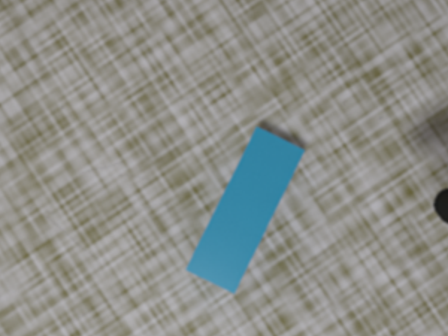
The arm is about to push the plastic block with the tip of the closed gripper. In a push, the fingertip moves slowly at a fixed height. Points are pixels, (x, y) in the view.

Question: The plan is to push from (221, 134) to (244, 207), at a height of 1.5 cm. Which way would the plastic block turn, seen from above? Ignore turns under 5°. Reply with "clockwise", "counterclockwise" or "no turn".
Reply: clockwise
